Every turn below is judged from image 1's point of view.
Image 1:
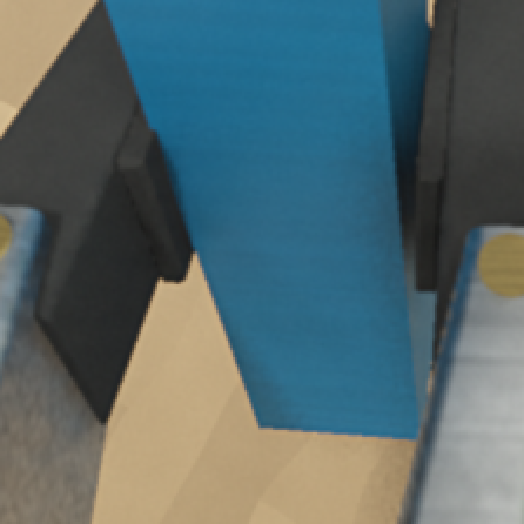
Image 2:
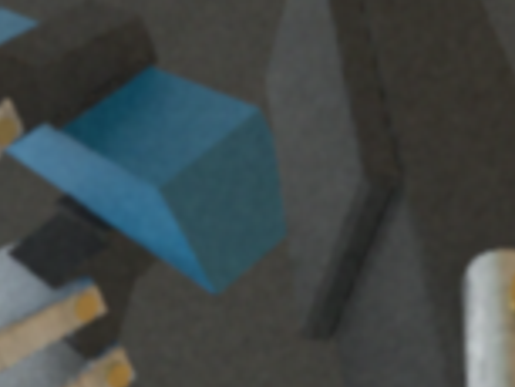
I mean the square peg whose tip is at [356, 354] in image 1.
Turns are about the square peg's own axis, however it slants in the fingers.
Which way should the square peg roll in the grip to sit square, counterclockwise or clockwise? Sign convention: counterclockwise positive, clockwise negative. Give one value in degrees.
4
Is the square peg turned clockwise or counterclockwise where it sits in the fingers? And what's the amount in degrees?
4° clockwise
